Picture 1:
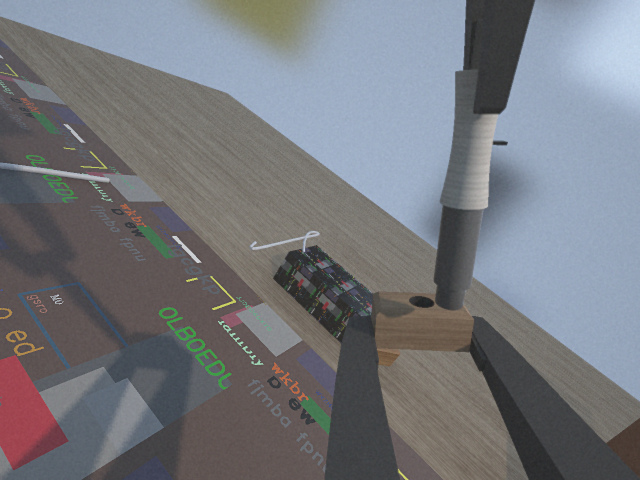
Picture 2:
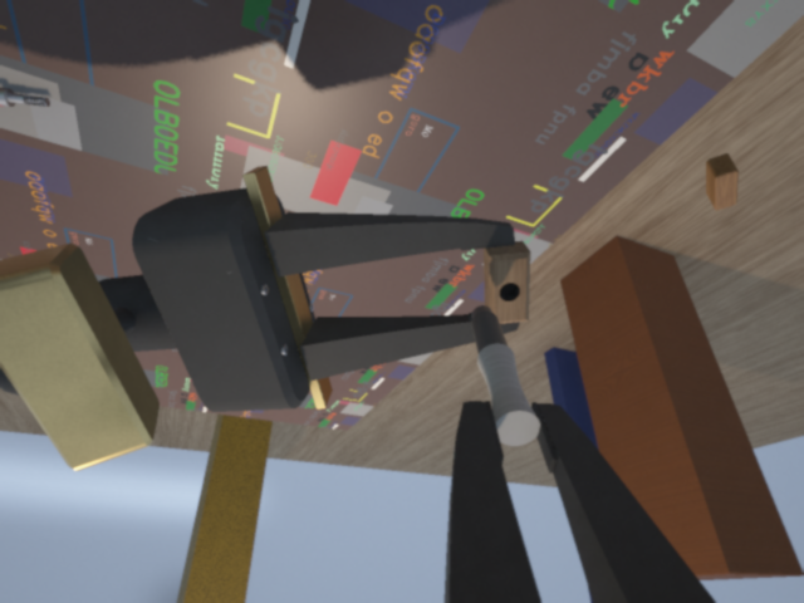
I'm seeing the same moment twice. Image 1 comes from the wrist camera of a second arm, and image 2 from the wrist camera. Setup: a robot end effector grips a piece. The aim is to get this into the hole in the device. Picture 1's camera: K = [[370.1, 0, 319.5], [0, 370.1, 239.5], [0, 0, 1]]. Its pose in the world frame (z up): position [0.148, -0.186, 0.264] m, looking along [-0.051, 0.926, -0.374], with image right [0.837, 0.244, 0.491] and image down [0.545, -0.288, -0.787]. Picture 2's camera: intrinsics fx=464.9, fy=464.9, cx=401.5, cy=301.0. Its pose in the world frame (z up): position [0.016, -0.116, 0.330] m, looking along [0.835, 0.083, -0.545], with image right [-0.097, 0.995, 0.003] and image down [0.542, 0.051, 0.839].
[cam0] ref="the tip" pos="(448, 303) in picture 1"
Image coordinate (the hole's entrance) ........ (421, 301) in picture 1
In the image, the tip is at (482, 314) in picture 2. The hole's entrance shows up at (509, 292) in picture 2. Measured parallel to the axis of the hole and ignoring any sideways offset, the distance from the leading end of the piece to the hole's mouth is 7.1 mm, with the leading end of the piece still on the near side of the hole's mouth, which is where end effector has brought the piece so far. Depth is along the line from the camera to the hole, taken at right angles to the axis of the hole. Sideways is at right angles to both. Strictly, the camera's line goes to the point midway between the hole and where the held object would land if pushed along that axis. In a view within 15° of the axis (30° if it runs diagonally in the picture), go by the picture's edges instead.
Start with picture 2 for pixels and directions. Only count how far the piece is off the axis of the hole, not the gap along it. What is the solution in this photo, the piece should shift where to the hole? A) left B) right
B
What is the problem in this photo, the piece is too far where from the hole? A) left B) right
A
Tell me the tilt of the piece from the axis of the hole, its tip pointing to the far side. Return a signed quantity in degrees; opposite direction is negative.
1
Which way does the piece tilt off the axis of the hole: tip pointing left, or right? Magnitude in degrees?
2 degrees right
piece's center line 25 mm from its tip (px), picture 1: (458, 235)
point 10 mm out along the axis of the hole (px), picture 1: (424, 278)
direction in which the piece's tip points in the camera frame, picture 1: [0.00, 0.94, 0.35]
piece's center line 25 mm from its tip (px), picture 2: (491, 344)
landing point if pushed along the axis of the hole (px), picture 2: (479, 306)
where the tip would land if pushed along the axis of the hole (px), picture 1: (446, 321)
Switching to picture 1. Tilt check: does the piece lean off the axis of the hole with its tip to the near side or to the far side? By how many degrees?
2 degrees to the far side
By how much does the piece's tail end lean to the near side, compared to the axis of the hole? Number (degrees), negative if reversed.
2
